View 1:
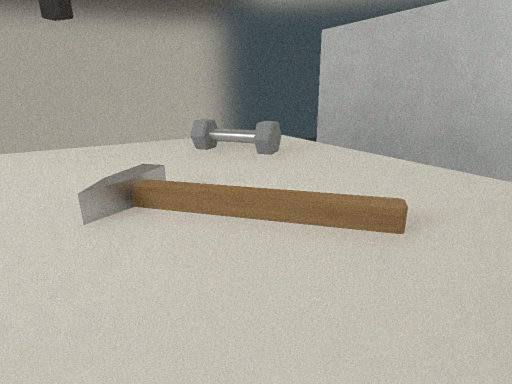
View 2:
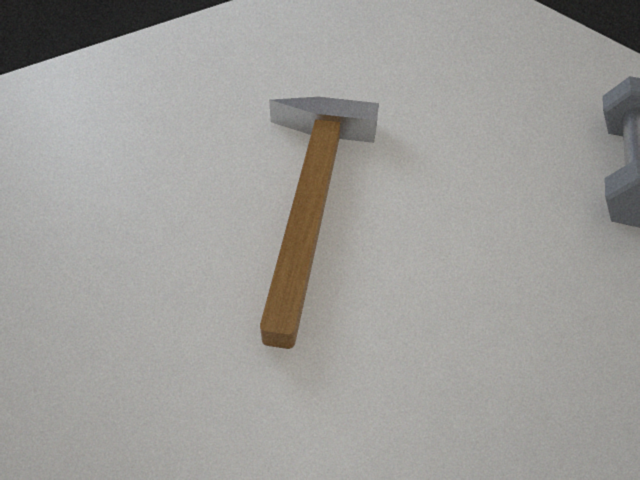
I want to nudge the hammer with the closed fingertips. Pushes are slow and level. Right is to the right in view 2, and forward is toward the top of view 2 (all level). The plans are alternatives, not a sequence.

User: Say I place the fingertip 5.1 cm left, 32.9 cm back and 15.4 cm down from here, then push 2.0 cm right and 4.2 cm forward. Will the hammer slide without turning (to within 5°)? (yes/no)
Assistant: yes

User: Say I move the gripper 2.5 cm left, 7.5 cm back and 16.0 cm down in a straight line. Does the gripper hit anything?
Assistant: Yes.

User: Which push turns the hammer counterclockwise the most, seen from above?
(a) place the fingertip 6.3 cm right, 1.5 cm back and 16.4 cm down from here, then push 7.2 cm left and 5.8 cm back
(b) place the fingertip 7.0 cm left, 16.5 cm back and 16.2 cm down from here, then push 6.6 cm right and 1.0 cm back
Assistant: (b)

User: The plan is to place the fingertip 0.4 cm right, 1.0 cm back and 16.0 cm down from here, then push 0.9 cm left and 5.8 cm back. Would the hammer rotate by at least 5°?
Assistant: No.

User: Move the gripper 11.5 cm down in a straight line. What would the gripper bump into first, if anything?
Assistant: Nothing

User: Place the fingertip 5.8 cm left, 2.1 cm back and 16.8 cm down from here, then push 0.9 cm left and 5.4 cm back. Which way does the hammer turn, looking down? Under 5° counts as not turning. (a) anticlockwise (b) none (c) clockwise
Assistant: a

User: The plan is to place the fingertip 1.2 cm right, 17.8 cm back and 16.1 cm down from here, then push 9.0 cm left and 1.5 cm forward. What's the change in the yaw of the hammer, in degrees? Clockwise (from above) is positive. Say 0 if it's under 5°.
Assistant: 33

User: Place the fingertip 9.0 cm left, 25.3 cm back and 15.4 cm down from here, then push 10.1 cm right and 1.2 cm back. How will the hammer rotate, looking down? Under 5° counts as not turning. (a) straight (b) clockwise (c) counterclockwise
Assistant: c

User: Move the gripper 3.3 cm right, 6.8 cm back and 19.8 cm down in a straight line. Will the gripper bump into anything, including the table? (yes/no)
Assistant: yes

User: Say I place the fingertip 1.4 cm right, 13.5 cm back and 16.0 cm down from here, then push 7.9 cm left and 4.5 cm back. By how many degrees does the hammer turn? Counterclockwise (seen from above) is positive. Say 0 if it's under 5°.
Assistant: -24

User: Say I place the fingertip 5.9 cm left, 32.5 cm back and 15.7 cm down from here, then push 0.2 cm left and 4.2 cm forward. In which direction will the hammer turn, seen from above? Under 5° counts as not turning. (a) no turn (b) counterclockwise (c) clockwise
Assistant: a

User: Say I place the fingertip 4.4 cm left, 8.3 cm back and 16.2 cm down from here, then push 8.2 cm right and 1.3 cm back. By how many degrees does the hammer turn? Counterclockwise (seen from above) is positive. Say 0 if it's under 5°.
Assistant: 56
